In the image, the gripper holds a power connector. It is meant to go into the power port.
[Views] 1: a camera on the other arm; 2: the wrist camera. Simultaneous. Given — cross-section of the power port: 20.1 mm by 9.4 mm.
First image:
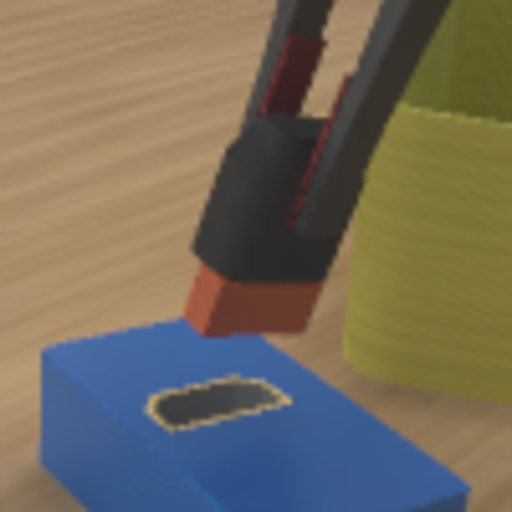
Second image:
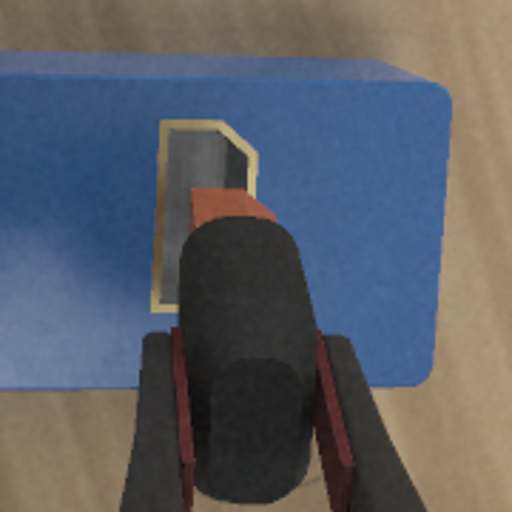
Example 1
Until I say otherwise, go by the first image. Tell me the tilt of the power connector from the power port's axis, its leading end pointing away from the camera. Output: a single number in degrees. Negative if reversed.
1
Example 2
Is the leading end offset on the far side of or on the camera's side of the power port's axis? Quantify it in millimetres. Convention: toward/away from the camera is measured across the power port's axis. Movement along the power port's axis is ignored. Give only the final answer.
1.7 mm to the far side
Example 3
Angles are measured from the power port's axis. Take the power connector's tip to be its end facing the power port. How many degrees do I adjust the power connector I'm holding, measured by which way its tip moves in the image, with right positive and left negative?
15°
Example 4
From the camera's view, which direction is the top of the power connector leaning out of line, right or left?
Right
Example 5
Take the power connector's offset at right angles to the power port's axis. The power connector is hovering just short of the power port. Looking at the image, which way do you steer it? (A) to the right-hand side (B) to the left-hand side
B
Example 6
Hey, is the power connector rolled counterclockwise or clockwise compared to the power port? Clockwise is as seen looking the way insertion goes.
Counterclockwise
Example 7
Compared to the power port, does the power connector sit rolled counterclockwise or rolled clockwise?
Counterclockwise
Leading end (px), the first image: (237, 320)
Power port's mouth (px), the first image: (213, 401)
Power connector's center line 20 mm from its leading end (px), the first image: (282, 202)
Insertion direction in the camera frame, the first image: [-0.03, 0.84, 0.55]
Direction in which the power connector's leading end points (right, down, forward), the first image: [-0.29, 0.78, 0.56]
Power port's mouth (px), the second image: (204, 217)
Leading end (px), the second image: (230, 273)
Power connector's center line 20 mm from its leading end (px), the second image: (244, 365)
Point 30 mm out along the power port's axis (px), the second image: (277, 285)
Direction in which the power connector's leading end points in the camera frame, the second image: [0.01, -0.34, 0.94]
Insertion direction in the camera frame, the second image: [-0.17, -0.14, 0.98]
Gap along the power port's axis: 12.8 mm
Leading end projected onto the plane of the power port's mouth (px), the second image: (202, 245)
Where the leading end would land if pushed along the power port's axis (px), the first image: (231, 397)
